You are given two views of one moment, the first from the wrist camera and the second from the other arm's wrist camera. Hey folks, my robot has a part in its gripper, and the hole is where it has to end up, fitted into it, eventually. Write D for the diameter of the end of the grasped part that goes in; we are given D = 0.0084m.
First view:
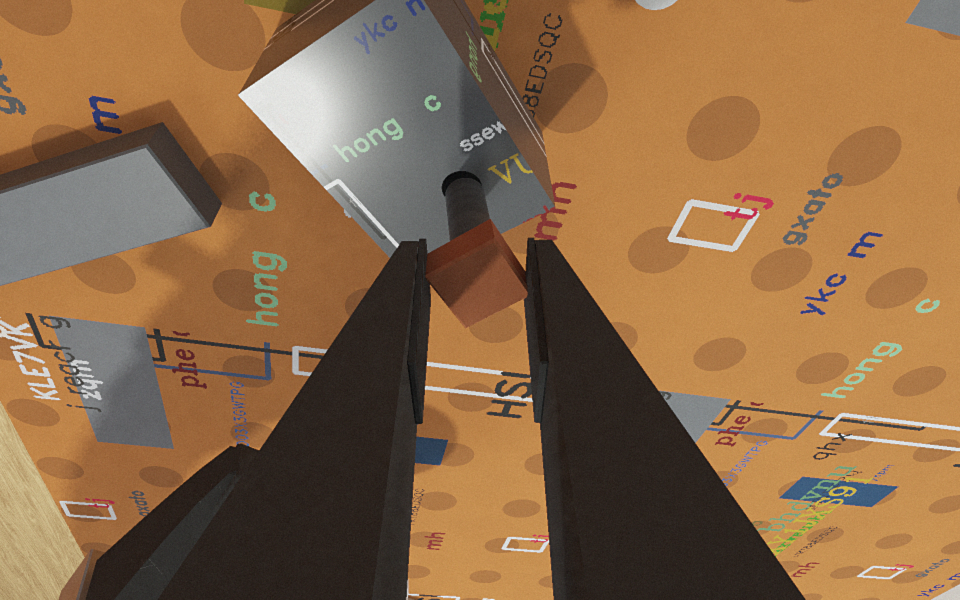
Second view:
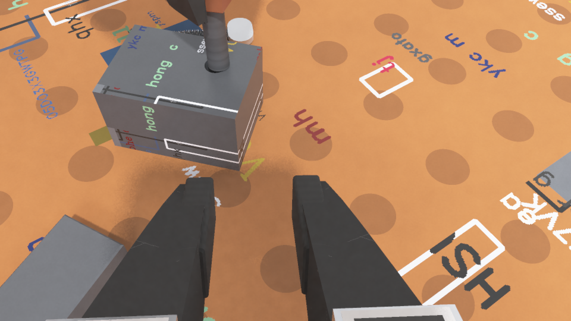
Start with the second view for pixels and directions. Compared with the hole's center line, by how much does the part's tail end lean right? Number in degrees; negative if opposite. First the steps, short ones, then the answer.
Tip at [219, 64]
20 mm back along its center line: [213, 18]
If it were straight, that would be at [214, 23]
The difference has a component of 0.7 px left
At about 2.83 px/mm, that's 0.7 / 2.83 = 0.2 mm
Its tail end leans asin(0.2 / 20) = 1° that way, so its tip points right
Answer: -1
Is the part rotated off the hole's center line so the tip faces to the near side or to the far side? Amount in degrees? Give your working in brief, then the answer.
If it were straight, the part would be seen about 47° from end-on
It's seen about 55° from end-on
Its tail end leans 55 - 47 = 8° to the far side, so its tip points to the near side
Answer: 8 deg to the near side
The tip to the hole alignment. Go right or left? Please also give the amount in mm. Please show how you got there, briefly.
Tip at [219, 64], hole at [215, 65]
Gap along the axis ≈ 0.7 mm
Pushed straight in, it lands at [219, 66]
Its miss has a component of 3.5 px right
Scale that way ≈ 2.59 px/mm
Offset = 3.5 / 2.59 = 1.4 mm
Answer: 1.4 mm left
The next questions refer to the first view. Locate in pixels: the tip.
[464, 195]
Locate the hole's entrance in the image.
[461, 188]
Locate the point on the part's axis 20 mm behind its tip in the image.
[472, 245]
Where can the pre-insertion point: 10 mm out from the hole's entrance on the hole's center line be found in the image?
[461, 216]
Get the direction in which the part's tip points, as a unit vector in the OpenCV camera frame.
[-0.09, -0.60, 0.80]
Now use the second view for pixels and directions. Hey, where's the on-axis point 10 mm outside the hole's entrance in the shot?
[213, 45]
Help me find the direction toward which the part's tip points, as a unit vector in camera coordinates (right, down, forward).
[0.01, 0.69, 0.72]
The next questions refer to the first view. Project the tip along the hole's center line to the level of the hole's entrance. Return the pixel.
[464, 193]
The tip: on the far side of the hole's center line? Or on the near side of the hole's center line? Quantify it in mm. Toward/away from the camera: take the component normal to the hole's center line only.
1.4 mm to the far side
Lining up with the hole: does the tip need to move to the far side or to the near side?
near side
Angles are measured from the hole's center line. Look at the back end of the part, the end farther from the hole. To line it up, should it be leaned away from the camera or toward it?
Away
